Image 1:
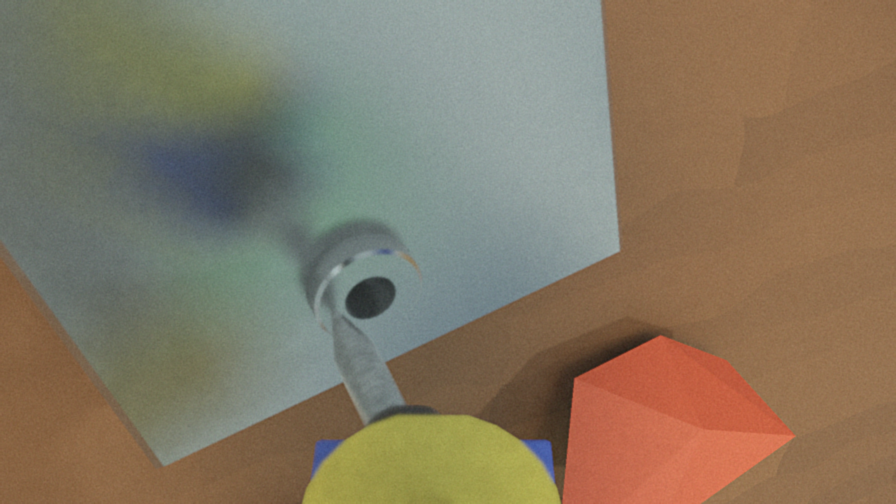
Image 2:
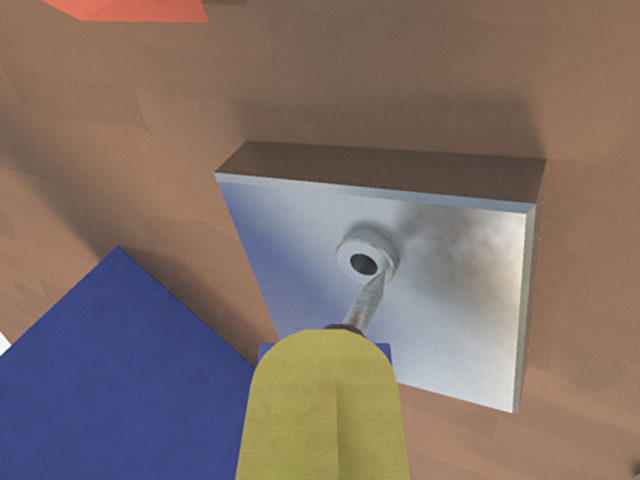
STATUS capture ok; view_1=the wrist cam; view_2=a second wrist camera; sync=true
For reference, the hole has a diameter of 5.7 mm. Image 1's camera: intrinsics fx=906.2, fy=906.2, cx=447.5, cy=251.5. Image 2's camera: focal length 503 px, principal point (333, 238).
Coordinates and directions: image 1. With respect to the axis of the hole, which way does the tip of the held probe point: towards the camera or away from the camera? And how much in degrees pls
2 degrees towards
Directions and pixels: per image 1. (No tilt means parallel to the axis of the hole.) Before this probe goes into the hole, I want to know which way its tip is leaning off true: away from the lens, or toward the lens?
Toward the lens
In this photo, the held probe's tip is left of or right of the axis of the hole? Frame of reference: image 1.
left
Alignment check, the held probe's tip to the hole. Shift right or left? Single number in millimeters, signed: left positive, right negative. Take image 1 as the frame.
-3.9
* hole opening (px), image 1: (370, 298)
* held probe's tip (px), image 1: (333, 310)
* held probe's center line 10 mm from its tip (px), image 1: (367, 379)
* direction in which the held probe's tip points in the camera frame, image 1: [-0.41, -0.61, 0.68]
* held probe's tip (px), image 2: (384, 271)
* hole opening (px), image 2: (363, 264)
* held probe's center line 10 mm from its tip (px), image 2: (364, 309)
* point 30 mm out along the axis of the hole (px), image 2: (289, 399)
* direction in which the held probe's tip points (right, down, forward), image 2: [0.41, -0.61, 0.68]
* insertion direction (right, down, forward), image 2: [0.41, -0.64, 0.66]
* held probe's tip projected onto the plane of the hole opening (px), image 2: (384, 270)
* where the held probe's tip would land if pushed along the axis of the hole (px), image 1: (333, 309)
